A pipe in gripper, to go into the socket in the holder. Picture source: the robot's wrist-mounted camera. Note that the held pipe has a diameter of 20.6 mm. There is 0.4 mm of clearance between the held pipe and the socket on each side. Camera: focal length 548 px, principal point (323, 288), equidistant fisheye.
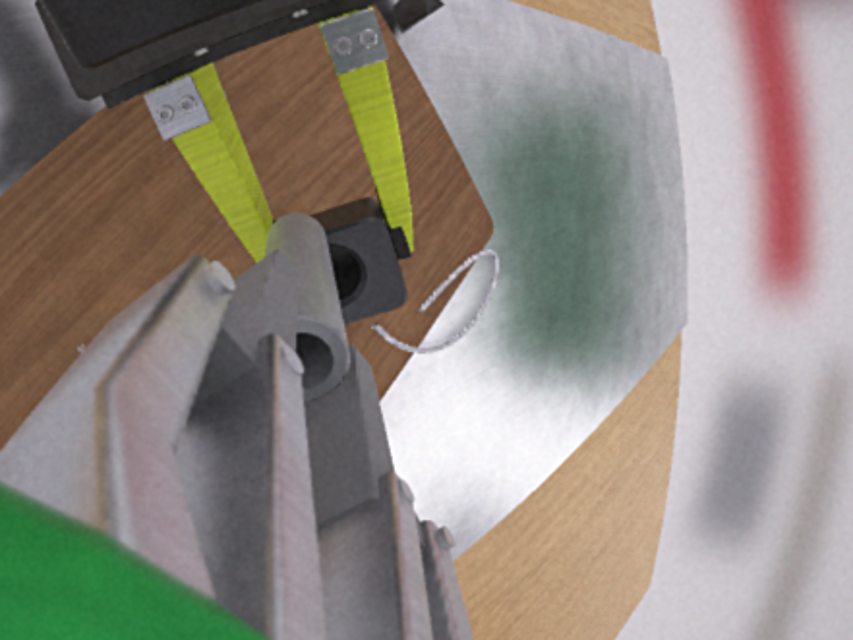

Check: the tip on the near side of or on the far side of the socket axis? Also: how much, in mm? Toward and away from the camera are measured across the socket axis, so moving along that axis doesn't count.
13.0 mm to the near side
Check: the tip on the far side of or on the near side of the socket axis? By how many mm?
13.0 mm to the near side
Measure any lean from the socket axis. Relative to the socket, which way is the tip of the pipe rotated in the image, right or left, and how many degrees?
Left, 5 degrees
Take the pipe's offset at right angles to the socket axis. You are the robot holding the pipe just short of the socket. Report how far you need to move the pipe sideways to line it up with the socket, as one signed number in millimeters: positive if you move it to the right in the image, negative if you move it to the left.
+13.9 mm
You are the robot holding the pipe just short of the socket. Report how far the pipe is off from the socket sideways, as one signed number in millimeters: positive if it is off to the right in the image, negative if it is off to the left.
-13.9 mm
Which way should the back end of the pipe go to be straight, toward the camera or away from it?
Away from the camera, by 2°.
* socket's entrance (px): (332, 276)
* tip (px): (296, 241)
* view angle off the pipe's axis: 17°
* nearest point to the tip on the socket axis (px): (331, 280)
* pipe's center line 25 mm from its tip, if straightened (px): (290, 268)
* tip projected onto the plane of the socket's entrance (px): (297, 238)
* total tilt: 5°
